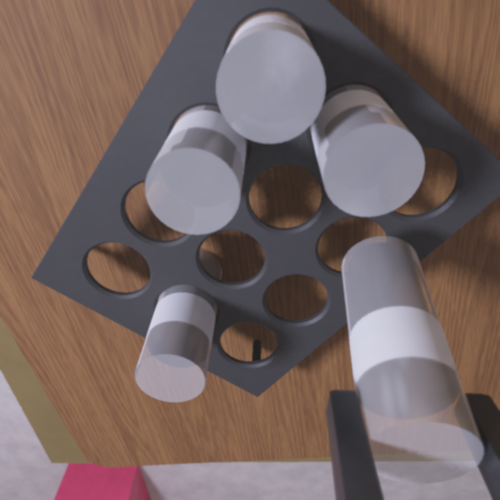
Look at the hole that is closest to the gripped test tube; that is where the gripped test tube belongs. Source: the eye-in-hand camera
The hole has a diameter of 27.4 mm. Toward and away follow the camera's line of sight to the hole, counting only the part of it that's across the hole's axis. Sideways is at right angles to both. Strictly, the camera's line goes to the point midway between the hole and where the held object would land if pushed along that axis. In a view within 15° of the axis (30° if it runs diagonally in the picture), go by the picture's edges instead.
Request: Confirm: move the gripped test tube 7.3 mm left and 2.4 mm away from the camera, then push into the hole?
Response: Not yet. Tilt the gripped test tube's tail end 4.6° right, pivoting on its tip. Then make that move, and push it straight in.
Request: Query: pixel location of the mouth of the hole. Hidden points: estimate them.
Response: (352, 248)
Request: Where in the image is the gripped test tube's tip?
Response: (379, 264)
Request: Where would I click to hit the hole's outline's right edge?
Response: (387, 238)
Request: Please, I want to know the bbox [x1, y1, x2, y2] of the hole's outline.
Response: [318, 218, 387, 276]
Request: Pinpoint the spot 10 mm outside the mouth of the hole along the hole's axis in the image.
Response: (357, 263)
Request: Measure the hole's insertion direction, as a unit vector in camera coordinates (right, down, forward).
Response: [0.04, -0.54, 0.84]
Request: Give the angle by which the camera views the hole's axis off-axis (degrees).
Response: 34.3°
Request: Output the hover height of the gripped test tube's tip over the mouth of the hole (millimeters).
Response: 18.2 mm
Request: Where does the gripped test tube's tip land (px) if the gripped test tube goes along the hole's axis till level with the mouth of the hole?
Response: (369, 238)
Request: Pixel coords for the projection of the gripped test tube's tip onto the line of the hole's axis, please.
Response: (360, 275)
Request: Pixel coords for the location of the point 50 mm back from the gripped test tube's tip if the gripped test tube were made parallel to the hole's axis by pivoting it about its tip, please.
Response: (419, 374)
